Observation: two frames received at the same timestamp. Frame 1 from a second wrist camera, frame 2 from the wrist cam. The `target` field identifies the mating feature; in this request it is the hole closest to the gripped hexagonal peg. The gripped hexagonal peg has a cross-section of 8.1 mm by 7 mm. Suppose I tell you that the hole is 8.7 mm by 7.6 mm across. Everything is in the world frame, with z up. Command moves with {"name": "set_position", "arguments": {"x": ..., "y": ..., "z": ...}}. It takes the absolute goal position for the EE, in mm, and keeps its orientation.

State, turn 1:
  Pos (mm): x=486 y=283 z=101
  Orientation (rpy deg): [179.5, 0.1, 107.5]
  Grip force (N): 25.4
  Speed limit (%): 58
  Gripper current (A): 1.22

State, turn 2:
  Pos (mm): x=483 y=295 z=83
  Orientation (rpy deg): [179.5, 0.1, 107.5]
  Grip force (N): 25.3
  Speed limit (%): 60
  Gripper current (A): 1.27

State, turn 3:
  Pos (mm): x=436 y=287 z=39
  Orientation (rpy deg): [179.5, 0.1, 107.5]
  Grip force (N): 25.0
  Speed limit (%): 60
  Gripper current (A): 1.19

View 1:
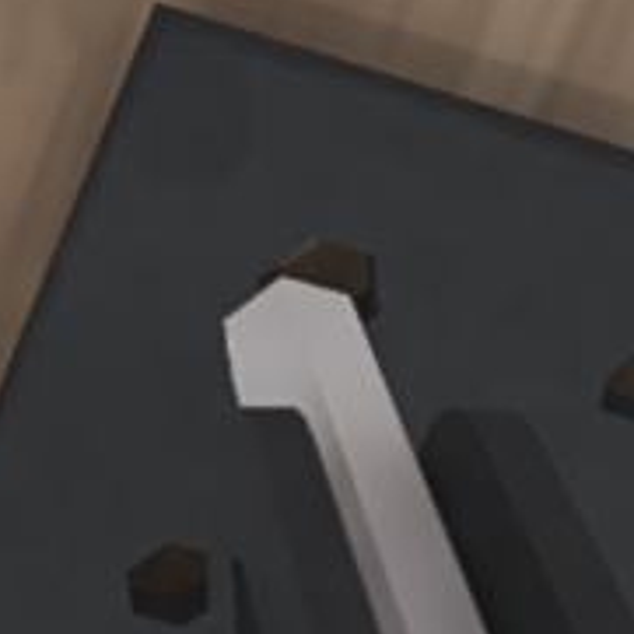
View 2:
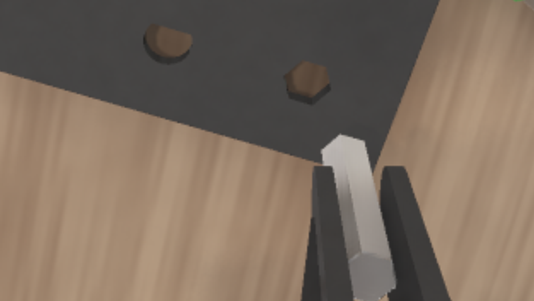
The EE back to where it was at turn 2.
{"name": "set_position", "arguments": {"x": 483, "y": 295, "z": 83}}
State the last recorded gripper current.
1.19 A
